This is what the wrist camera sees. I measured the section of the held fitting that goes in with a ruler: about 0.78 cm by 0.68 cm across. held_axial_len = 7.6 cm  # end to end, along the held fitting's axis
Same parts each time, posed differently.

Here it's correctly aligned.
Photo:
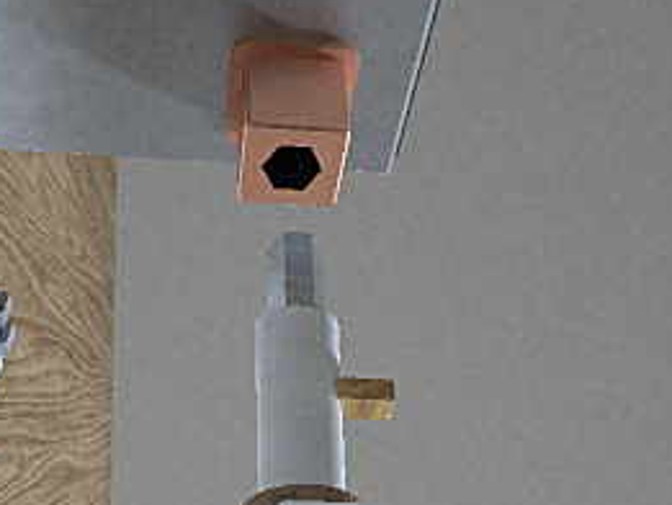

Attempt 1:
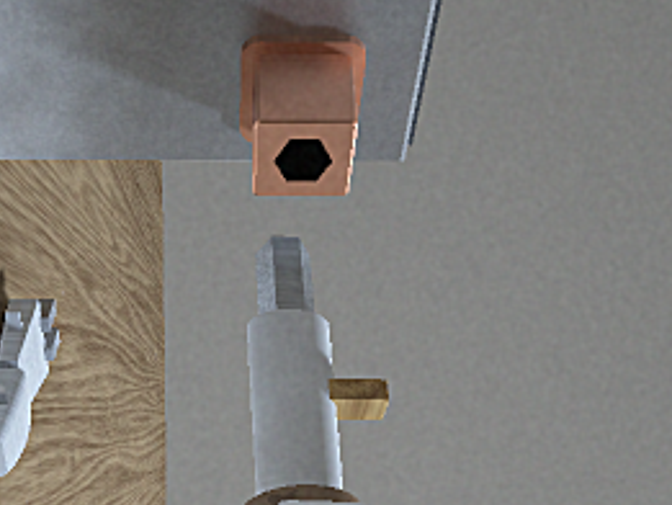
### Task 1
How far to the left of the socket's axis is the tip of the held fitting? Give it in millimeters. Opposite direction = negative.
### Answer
3
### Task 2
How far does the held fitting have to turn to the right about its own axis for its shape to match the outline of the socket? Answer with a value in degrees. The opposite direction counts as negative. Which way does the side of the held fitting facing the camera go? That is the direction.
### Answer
-4
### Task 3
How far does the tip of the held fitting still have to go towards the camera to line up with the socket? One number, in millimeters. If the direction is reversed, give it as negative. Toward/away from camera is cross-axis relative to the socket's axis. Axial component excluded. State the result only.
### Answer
-2
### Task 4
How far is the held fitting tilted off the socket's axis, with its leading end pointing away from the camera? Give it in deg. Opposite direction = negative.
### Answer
1
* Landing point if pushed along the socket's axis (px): [280, 149]

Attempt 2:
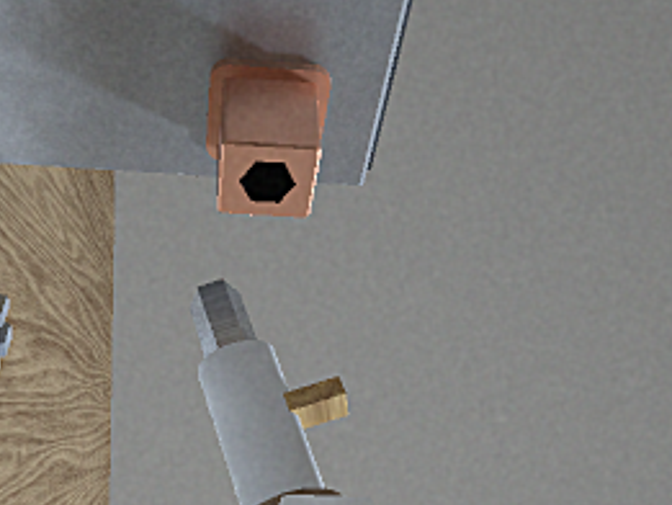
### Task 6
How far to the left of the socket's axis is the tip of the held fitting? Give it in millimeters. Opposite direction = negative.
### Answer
8
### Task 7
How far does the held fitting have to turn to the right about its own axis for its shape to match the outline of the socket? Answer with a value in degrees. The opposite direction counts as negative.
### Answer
13
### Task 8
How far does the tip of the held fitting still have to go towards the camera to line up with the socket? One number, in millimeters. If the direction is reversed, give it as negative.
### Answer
0
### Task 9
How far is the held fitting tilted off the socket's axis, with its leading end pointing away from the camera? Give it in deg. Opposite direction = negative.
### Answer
8
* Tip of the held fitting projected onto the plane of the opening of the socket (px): [215, 182]

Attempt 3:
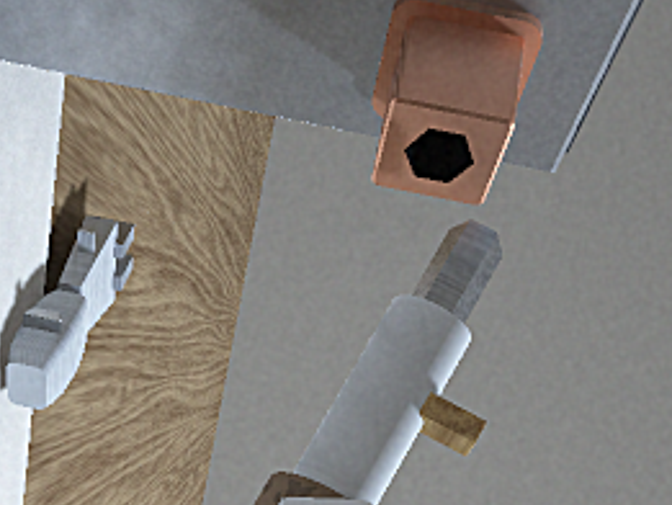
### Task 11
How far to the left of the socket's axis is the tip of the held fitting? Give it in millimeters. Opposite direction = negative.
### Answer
-6
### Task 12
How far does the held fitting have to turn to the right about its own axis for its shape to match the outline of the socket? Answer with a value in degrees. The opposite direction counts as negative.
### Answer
-1
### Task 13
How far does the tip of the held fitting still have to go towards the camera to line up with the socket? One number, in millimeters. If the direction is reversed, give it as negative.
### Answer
7
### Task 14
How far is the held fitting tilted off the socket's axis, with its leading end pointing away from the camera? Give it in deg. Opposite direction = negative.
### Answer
-4
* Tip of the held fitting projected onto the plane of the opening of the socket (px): [482, 204]

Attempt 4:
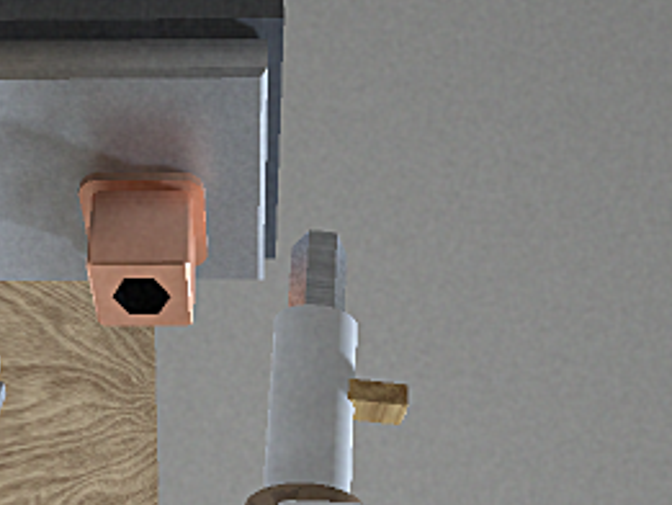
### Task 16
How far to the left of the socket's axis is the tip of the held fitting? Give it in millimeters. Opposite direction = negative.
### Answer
-26
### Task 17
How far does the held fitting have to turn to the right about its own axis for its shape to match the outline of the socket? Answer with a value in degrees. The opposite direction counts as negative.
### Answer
-5
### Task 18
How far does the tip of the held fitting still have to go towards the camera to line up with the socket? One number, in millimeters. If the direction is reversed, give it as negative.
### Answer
-12
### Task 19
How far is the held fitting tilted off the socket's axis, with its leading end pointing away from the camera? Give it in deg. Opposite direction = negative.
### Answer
0
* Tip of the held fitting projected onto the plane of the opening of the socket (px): [319, 237]

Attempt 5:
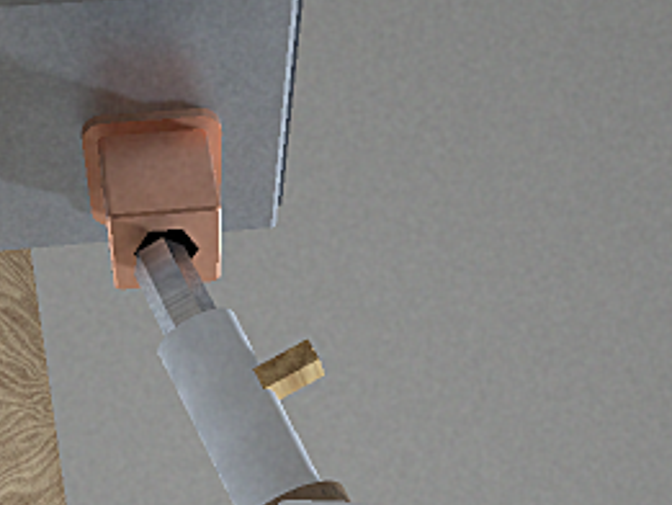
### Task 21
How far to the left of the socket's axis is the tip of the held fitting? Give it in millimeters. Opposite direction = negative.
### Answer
1
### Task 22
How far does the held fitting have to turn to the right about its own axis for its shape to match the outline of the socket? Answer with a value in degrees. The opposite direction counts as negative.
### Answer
18
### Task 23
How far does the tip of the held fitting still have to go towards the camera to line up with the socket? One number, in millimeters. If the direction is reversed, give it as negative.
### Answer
0
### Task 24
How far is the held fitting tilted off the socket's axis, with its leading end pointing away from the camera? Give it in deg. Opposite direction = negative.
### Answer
-3
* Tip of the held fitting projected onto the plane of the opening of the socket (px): [157, 252]

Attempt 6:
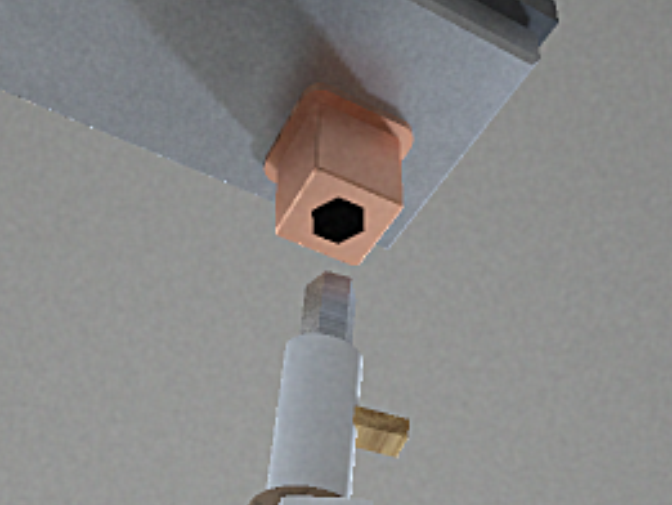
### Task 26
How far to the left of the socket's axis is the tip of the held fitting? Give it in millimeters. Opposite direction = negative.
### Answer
1
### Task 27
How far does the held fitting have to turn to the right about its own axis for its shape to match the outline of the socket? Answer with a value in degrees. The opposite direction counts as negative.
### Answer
13
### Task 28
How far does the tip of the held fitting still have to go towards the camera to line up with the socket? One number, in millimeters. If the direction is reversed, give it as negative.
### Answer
2
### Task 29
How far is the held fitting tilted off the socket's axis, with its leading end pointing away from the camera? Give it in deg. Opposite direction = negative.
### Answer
6
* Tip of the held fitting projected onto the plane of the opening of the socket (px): [330, 231]

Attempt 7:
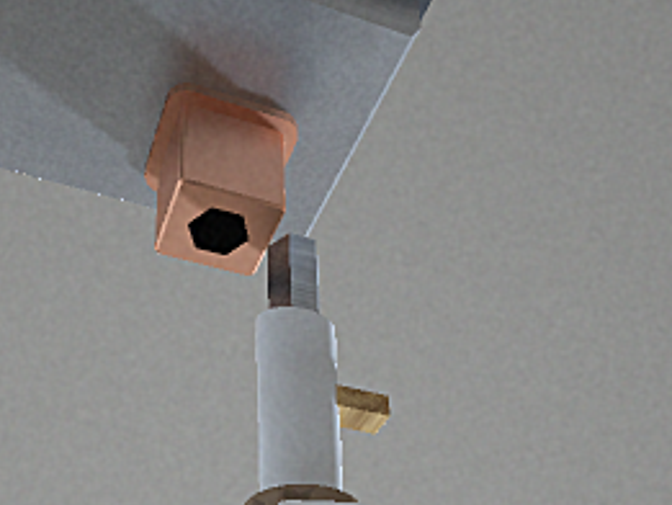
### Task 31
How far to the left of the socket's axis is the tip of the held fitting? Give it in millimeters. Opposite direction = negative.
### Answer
-10
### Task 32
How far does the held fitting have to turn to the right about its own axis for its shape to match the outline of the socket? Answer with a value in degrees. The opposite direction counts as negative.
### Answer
0
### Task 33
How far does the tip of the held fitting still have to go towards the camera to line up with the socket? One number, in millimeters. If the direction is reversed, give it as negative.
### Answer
3
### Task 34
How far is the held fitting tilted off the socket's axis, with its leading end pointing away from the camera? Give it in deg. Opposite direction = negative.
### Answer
1
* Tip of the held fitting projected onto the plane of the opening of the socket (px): [292, 247]
